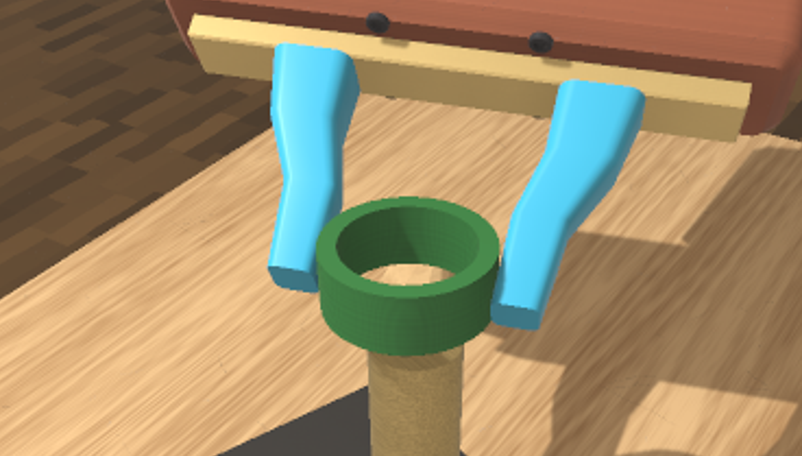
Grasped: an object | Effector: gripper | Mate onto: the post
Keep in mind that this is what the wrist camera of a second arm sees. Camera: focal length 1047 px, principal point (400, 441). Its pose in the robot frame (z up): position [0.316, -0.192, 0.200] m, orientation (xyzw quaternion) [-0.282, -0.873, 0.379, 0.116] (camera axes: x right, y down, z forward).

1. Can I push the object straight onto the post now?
Yes. It's lined up and straight, so push it straight on.
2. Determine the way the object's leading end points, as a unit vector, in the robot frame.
[0.00, 0.00, -1.00]
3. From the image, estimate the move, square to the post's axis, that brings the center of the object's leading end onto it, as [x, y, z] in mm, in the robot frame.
[-1.9, -0.1, 0.0]
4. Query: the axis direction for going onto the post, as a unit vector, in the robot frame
[0.00, 0.00, -1.00]
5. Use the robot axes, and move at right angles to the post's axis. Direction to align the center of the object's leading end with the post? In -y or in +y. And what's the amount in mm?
0.1 mm -y
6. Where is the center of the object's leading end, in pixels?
(408, 302)
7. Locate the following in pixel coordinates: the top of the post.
(415, 339)
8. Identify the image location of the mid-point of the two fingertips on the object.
(401, 298)
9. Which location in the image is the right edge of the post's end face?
(464, 339)
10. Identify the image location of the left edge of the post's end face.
(366, 339)
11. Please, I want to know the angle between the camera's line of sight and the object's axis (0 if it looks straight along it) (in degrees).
54
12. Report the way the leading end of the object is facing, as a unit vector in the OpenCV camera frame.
[0.01, 0.73, 0.68]
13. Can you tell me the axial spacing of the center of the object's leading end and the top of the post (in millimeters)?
10.5
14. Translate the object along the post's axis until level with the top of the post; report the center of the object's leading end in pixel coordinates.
(408, 343)
